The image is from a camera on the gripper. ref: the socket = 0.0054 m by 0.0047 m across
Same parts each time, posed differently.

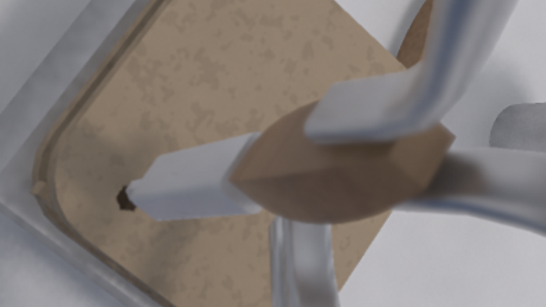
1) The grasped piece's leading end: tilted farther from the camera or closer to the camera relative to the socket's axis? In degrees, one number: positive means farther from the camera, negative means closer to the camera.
-0.4

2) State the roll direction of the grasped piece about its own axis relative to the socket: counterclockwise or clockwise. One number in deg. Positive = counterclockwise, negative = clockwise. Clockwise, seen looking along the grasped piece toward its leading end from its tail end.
0.0

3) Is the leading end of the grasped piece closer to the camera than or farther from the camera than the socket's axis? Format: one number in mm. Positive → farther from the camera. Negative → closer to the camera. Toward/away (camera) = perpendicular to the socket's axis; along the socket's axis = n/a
1.2

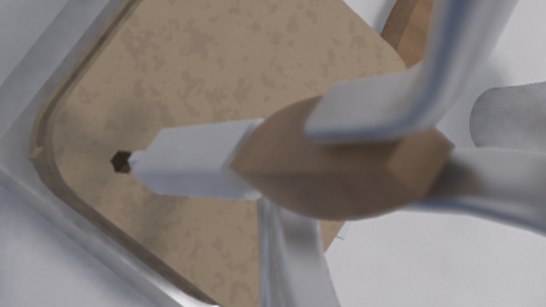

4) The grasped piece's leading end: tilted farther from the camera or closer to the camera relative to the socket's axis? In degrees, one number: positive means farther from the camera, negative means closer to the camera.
0.0

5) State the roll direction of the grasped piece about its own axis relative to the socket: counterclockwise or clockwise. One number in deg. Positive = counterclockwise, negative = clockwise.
0.0

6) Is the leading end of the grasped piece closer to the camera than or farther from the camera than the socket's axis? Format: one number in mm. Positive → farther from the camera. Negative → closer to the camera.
0.0

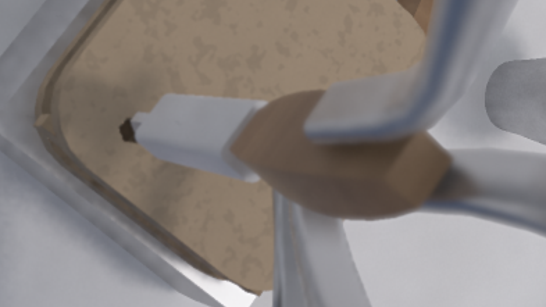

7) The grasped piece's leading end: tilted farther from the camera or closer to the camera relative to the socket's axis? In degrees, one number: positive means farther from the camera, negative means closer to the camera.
0.5

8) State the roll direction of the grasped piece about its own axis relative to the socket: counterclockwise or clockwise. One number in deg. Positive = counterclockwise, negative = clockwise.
0.0

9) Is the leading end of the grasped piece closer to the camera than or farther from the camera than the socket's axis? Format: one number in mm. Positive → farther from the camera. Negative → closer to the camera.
1.4

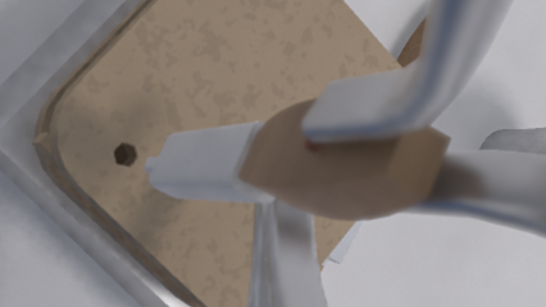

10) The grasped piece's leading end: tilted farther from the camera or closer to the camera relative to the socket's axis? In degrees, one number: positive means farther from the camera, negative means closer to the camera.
1.5

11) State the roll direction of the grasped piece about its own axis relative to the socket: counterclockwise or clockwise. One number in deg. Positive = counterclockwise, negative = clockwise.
17.8

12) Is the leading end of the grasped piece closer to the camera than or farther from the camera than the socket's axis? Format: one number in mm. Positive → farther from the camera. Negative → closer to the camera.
2.8

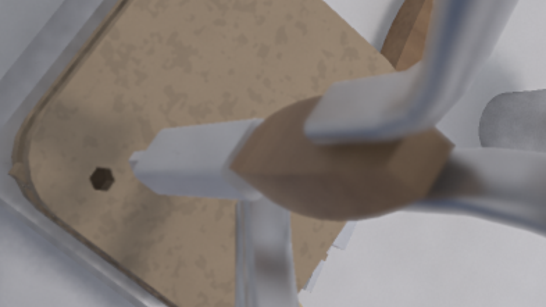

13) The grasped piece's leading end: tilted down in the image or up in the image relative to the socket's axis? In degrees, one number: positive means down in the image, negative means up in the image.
1.0

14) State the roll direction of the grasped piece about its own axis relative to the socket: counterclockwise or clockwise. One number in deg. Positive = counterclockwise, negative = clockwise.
1.0

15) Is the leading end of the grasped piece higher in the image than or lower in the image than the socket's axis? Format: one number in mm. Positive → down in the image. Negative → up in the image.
-3.6
